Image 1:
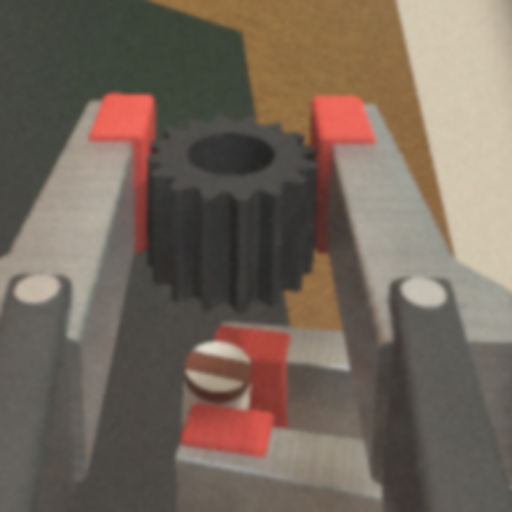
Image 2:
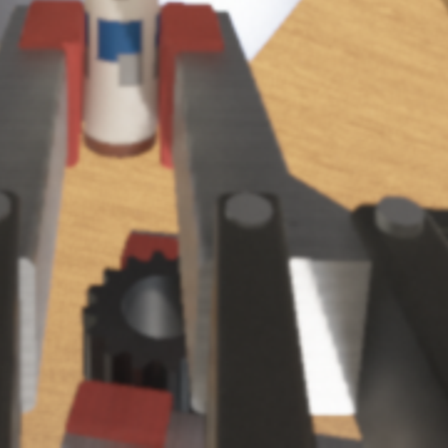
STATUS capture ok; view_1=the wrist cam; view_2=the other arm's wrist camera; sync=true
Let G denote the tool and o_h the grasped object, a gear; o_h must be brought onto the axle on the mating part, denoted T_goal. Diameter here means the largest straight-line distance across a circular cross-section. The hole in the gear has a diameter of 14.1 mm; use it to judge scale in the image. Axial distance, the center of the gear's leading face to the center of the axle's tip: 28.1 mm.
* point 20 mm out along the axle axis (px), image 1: (225, 269)
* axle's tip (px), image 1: (218, 365)
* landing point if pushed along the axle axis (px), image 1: (219, 400)
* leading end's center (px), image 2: (164, 305)
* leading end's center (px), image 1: (230, 256)
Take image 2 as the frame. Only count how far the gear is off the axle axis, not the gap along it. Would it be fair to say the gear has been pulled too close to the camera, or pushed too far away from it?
pulled
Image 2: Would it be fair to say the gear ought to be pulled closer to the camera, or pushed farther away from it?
pushed
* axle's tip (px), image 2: (119, 139)
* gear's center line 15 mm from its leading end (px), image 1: (231, 175)
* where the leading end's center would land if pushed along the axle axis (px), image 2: (169, 146)
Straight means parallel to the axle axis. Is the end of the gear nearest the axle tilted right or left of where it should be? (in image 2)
left
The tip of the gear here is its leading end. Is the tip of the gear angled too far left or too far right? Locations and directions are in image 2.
Too far left
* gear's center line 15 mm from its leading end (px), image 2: (164, 382)
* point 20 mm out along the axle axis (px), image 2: (117, 252)
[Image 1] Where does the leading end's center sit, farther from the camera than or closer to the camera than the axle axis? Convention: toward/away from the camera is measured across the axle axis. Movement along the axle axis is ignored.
closer
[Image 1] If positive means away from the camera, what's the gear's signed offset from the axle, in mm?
-8.2 mm
